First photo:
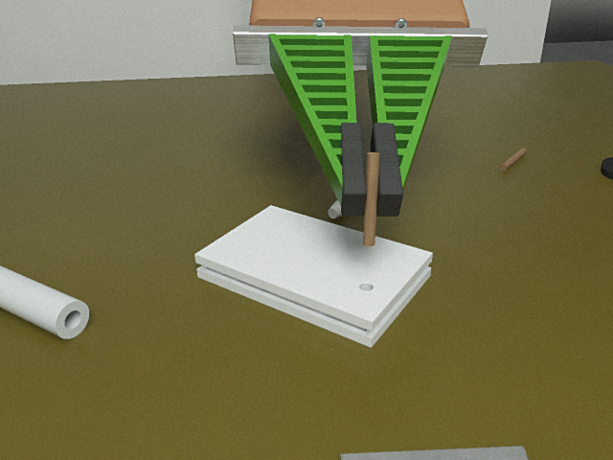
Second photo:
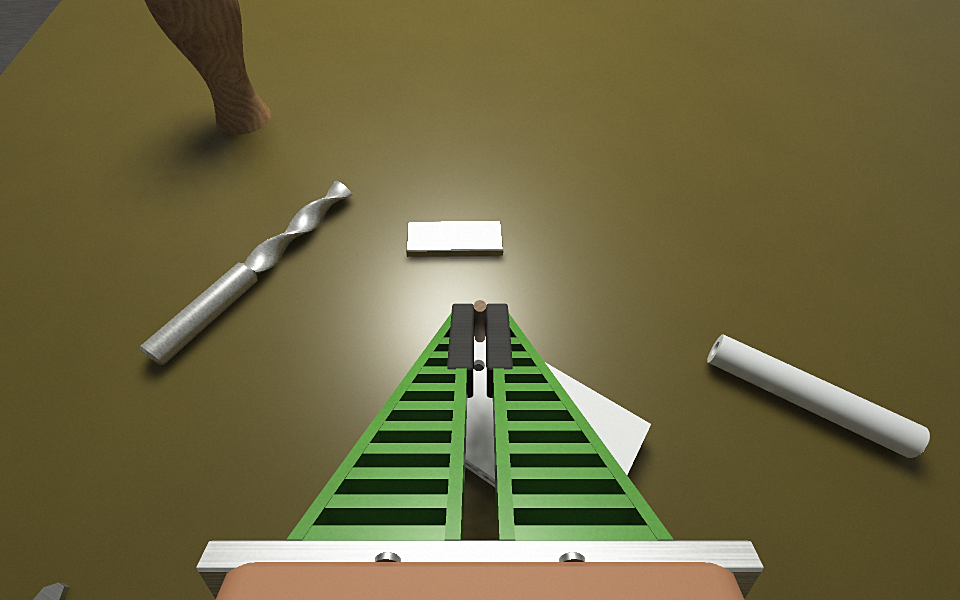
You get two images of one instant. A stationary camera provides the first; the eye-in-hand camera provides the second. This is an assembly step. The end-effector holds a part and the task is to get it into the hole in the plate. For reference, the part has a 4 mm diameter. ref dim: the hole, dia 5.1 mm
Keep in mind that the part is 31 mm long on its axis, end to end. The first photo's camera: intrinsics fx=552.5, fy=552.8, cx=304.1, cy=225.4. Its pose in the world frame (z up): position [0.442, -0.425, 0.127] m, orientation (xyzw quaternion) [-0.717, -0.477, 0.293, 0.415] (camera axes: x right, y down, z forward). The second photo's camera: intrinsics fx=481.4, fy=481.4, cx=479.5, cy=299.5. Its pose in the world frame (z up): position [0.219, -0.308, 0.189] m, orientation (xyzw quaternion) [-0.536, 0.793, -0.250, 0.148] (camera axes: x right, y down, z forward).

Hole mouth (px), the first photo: x=366, y=286
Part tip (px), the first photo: x=368, y=244
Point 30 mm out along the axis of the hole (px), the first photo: x=369, y=212
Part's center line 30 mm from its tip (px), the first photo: x=373, y=157
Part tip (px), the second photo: x=480, y=337
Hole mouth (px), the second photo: x=478, y=365
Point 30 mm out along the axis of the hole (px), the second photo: x=481, y=328
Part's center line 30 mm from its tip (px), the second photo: x=480, y=307
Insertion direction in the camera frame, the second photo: [-0.03, 0.55, 0.83]
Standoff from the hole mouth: 19 mm
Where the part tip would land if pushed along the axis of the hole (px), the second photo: x=478, y=360
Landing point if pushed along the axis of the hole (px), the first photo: x=367, y=290
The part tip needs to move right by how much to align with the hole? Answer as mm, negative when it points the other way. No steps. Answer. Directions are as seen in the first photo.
0
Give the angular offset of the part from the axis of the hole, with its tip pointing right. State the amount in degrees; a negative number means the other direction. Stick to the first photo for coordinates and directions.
-1
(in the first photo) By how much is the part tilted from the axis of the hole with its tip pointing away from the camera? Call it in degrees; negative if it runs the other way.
-10
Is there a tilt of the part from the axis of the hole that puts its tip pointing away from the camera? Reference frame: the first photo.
No
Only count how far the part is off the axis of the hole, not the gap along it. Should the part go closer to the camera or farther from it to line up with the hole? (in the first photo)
Farther
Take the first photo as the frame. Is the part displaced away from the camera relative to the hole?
No
